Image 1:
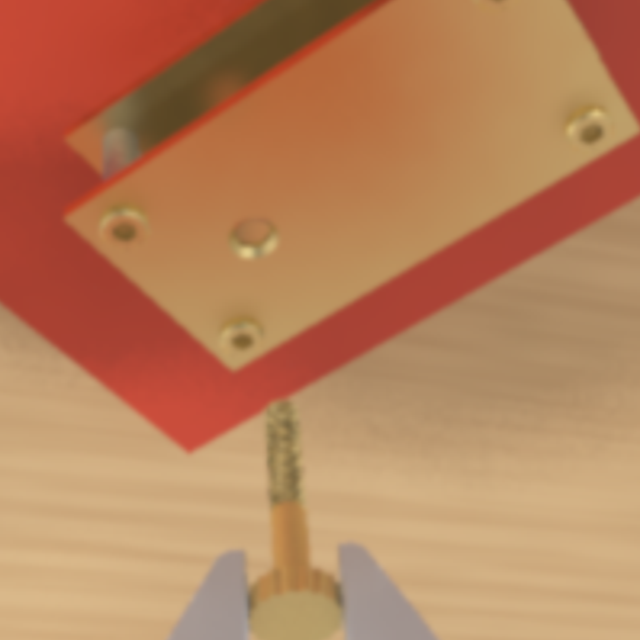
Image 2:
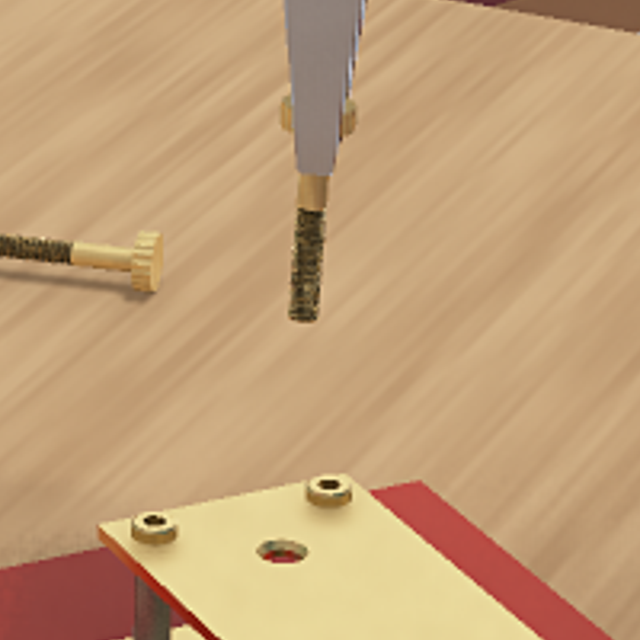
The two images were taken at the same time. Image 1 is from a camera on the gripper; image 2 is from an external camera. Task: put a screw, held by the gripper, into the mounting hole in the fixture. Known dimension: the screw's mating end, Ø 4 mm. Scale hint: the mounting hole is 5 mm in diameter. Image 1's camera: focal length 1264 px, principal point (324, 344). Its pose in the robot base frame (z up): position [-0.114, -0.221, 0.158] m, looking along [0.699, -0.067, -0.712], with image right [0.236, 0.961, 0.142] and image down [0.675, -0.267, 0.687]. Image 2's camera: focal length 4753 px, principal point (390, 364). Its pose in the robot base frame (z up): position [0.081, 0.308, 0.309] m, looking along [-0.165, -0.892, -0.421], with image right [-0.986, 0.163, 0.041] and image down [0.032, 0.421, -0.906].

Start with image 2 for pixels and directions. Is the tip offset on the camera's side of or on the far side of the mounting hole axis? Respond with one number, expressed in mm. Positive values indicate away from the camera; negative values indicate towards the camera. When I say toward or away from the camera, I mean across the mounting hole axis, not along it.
0.0
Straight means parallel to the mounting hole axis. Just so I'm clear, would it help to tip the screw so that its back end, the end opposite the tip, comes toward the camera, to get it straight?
Yes
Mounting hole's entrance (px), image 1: (253, 238)
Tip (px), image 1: (281, 411)
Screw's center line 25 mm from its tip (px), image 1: (293, 588)
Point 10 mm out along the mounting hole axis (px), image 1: (261, 287)
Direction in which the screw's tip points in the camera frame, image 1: [-0.07, -0.67, 0.74]
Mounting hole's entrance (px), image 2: (282, 551)
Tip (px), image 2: (303, 318)
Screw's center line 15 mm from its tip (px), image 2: (311, 207)
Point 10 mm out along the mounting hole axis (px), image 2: (284, 483)
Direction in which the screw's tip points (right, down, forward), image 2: [-0.08, 0.93, 0.36]
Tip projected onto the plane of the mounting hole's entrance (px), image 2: (294, 552)
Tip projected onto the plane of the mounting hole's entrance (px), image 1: (252, 229)
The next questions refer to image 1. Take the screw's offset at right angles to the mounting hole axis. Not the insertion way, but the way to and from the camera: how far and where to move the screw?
1.6 mm farther from the camera
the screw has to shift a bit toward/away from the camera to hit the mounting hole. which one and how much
away, 1.6 mm
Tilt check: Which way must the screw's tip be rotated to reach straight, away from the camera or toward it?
The tip must be rotated 2° toward the camera.
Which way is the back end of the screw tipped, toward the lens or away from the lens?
Toward the lens
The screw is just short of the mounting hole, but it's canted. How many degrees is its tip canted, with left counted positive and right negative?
-4°
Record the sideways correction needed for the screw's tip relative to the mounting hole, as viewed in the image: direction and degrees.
Left, 4°
